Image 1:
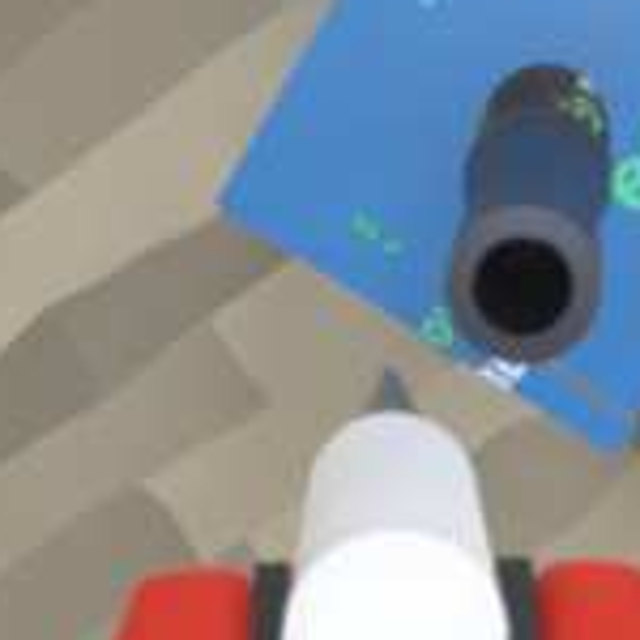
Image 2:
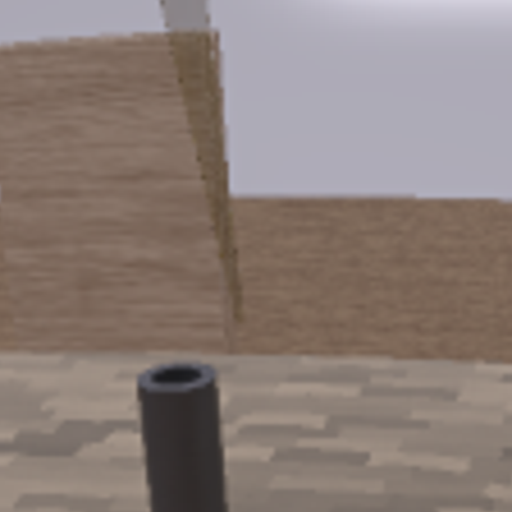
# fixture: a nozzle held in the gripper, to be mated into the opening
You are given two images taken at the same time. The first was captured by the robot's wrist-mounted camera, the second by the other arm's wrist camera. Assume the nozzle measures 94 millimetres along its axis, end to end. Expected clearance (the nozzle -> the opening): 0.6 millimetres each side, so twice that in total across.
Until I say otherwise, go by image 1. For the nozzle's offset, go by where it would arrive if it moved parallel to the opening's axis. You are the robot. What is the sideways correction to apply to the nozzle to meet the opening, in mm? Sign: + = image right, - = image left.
+10.4 mm

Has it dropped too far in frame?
Yes

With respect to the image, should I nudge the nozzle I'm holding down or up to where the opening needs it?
up

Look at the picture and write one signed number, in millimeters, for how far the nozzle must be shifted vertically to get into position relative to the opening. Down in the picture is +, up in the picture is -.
-5.7 mm

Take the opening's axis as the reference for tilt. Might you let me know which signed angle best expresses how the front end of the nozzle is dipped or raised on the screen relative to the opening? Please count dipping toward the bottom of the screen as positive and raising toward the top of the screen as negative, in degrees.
+4°

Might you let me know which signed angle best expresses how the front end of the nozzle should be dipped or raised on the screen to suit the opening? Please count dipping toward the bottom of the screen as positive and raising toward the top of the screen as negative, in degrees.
-4°

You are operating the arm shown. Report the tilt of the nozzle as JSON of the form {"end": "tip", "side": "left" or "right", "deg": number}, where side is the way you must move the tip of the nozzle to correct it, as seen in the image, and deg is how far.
{"end": "tip", "side": "right", "deg": 4}
